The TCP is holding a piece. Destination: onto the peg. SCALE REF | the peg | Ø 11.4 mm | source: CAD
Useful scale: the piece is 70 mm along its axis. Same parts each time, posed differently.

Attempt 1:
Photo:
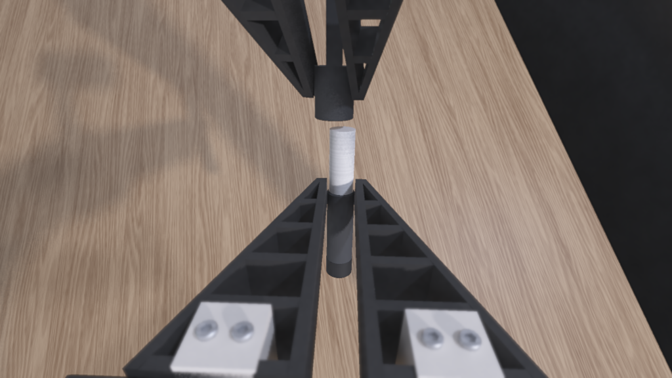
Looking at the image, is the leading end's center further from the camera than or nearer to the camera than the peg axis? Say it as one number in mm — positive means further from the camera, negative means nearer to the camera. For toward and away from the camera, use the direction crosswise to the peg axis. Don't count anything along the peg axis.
2

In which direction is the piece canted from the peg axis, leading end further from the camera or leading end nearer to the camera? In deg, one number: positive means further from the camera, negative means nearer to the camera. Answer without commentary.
0

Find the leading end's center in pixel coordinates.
(334, 117)

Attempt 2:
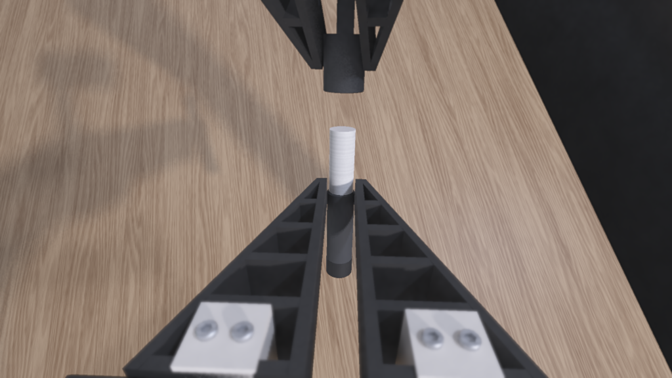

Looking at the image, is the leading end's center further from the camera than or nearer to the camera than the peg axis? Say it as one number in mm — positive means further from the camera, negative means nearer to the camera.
0

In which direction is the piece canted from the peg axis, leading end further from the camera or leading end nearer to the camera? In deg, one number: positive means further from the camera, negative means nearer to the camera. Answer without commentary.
0

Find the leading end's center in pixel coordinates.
(343, 91)

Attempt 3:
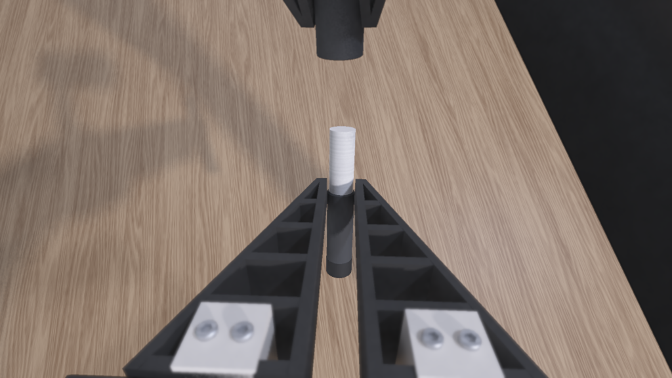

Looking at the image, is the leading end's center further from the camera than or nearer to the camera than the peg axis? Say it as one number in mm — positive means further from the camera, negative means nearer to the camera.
-13

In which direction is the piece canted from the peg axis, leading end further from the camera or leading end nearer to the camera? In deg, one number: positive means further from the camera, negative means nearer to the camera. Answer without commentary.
12

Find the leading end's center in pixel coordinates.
(339, 55)

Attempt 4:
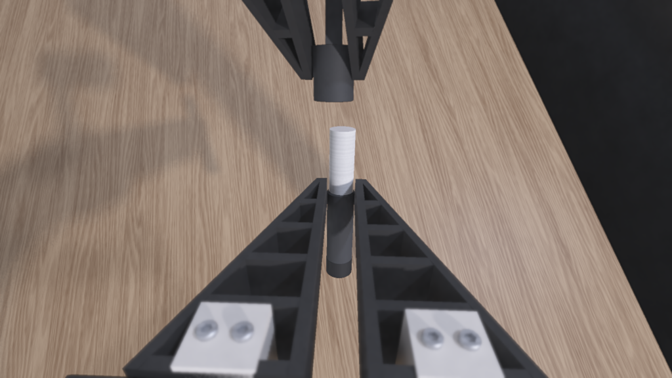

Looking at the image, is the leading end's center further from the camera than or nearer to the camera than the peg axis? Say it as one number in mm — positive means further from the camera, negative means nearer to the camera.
1

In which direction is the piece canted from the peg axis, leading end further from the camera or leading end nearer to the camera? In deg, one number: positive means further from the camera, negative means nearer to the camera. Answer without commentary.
-3

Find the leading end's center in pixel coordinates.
(333, 100)

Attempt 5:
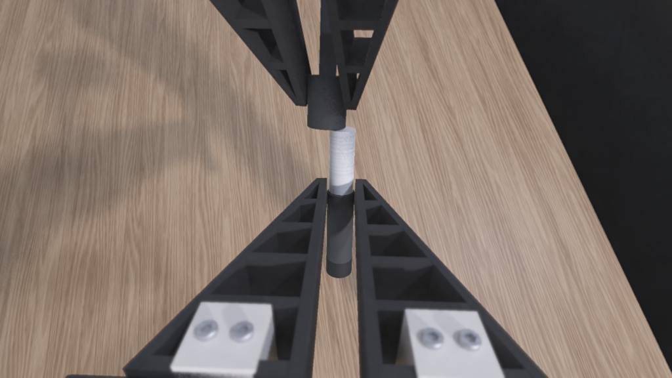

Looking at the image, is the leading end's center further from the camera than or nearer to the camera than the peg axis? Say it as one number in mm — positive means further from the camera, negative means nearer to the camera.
2

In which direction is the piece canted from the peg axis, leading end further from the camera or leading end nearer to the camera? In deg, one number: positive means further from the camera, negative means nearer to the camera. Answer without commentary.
-2

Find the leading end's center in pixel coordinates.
(326, 126)

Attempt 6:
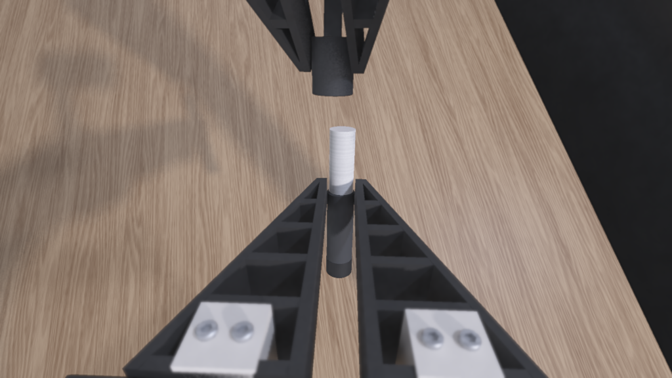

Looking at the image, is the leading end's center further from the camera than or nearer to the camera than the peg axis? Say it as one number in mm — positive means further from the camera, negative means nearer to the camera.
-2

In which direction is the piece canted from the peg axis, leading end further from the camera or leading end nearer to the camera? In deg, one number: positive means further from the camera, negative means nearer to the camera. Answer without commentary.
0

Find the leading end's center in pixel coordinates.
(332, 94)

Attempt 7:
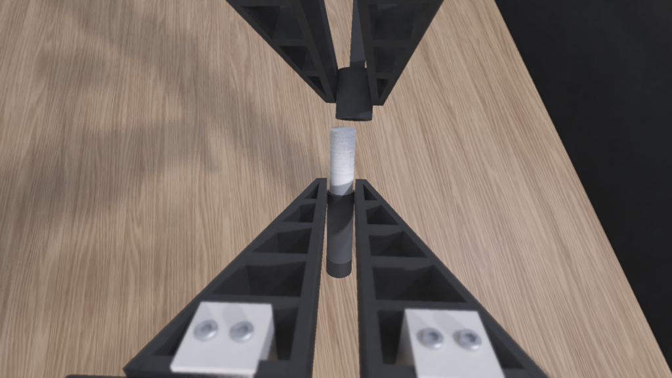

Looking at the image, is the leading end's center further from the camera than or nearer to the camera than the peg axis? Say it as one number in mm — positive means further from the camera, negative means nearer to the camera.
10

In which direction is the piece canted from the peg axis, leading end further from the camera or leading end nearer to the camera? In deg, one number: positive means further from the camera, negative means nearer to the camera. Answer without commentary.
-16

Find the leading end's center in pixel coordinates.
(353, 119)
